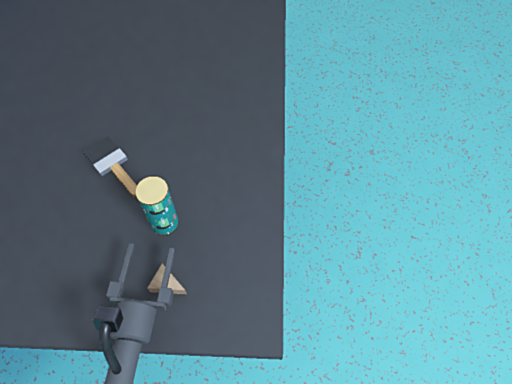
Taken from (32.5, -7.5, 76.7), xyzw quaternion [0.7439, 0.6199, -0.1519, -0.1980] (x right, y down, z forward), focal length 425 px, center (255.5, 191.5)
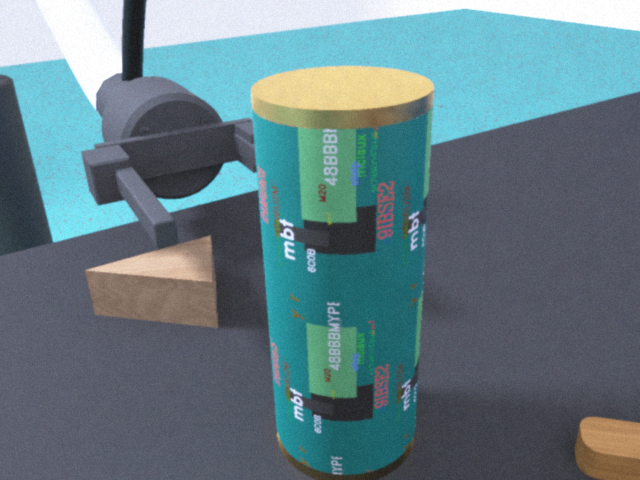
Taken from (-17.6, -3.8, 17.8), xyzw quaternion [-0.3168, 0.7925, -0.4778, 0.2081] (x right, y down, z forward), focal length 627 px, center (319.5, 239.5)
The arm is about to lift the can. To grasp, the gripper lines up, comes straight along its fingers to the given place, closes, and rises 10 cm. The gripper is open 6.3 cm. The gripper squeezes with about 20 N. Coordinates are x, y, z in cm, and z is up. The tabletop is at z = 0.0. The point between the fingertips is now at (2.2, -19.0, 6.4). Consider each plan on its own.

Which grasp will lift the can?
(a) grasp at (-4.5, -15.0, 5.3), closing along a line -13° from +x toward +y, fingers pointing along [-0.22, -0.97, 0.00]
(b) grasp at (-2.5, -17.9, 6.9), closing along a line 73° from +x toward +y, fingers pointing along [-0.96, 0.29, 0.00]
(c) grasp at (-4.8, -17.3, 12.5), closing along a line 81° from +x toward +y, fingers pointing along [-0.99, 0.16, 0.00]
(c)

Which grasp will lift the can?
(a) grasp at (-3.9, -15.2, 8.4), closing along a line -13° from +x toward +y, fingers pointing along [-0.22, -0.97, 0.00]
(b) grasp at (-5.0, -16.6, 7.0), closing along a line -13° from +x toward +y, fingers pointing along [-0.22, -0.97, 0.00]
(b)

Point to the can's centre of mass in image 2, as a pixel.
(344, 282)
